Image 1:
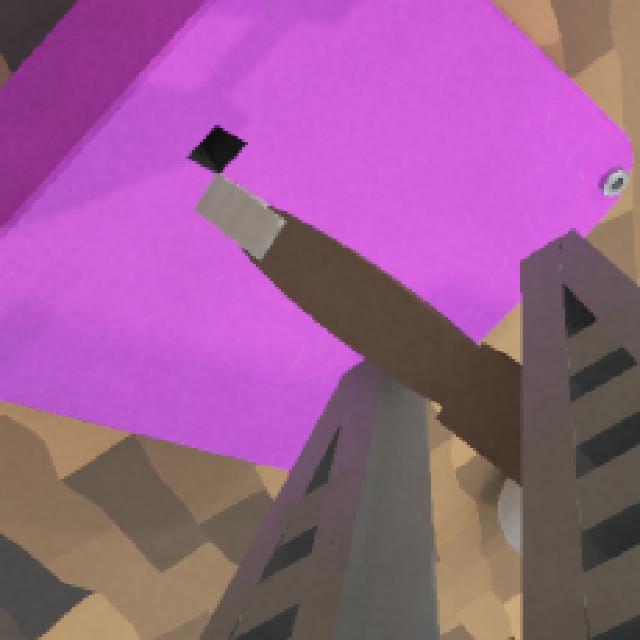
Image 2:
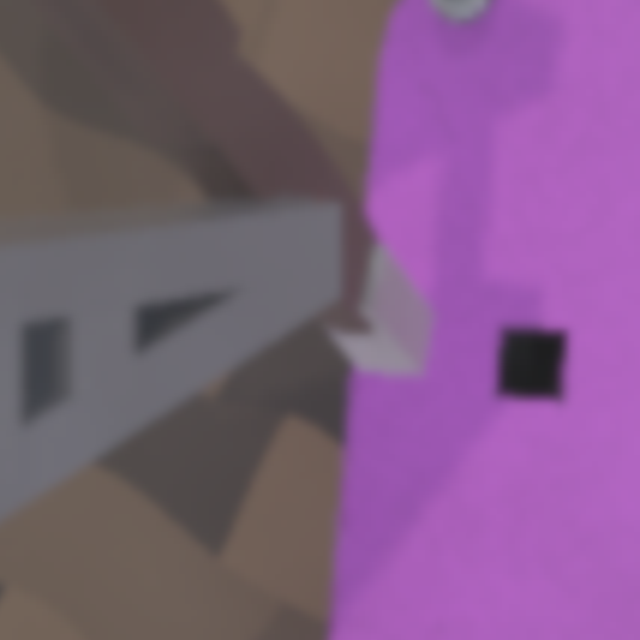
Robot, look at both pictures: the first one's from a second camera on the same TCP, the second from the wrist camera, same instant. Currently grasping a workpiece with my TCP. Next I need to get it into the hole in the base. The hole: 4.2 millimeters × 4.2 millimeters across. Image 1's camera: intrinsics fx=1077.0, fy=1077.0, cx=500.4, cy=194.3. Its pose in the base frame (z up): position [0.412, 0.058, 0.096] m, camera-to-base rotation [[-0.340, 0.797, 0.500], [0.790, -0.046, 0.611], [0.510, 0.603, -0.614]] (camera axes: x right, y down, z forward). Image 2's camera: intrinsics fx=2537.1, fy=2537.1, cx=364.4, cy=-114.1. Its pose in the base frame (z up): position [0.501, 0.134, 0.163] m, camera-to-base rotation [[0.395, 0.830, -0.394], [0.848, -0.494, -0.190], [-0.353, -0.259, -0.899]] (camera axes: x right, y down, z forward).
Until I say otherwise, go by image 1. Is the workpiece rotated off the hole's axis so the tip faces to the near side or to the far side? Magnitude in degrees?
Far side, 6 degrees
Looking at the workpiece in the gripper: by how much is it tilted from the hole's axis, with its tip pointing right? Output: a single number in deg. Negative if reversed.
-15
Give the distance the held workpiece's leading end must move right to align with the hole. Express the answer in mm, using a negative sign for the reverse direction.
2.0
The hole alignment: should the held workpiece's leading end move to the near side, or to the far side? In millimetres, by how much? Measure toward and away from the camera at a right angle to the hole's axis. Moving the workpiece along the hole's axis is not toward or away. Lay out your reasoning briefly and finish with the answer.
Image 1: tip at (219, 198), hole at (217, 150)
Image 2: tip at (398, 343), hole at (531, 363)
Let g be the gap along the axis, d the offset away from image 1's camera, and s the offset to the right in image 1
s ≈ -2.0 mm
In image 1 it looks 3.7 mm out along the axis: 0.67 g + 0.75 d + 0.01 s = 3.7
In image 2 it looks 7.5 mm out along the axis: 0.31 g - 0.93 d - 0.19 s = 7.5
Solving: g = 10.3 mm, d = -4.2 mm
Final answer: Far side, 4.2 mm
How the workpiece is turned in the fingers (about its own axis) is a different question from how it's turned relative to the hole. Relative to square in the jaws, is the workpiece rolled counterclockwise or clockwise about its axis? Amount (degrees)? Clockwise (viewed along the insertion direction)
Clockwise, 1 degree
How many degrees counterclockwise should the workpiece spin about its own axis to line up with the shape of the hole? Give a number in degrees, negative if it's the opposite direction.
1
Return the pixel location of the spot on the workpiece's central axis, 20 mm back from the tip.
(360, 303)
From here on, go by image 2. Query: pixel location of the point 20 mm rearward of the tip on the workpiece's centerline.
(284, 197)
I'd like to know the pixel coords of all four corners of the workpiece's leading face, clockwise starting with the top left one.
(374, 310), (435, 314), (424, 376), (362, 371)
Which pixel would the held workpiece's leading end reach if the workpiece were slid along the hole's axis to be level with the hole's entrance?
(457, 359)
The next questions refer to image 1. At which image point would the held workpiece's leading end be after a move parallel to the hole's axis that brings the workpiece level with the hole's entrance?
(180, 130)
